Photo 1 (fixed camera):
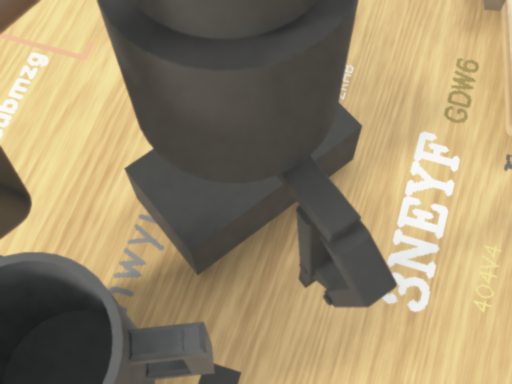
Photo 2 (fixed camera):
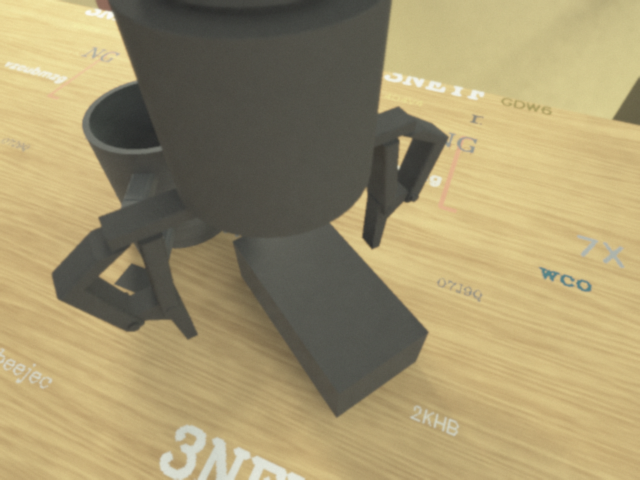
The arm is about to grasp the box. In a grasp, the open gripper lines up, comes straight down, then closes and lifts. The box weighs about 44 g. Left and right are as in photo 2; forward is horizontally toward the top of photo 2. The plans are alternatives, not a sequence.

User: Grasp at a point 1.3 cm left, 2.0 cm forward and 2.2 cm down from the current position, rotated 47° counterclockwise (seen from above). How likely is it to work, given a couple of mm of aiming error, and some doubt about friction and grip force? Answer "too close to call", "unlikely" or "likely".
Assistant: unlikely

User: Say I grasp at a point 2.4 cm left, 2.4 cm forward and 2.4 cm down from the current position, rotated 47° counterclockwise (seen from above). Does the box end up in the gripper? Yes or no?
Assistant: No

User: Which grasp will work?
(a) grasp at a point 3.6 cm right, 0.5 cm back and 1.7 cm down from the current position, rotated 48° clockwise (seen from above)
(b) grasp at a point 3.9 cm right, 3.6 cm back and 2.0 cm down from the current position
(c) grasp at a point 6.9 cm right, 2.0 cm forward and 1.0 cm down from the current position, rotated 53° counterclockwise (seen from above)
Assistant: (b)

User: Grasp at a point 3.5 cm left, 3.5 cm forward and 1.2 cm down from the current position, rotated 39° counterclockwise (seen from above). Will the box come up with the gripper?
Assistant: No.

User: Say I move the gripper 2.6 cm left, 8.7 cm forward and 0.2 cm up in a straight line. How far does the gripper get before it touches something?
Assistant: About 4.3 cm

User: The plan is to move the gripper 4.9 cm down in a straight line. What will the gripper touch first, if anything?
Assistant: The table

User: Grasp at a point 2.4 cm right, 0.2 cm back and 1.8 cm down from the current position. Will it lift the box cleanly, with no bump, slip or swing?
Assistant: Yes.

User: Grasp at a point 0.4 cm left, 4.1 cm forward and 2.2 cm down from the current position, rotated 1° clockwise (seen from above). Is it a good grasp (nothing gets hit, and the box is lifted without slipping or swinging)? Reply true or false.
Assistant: true

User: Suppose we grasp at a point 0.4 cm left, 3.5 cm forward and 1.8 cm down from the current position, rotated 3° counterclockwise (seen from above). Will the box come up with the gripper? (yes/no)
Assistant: yes

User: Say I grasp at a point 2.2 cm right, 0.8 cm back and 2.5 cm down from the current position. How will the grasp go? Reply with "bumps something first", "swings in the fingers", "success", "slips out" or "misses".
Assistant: success

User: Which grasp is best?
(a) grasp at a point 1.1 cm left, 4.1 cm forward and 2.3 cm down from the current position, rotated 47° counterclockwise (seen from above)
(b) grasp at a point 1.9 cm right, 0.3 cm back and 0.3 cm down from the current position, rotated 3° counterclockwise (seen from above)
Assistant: (b)
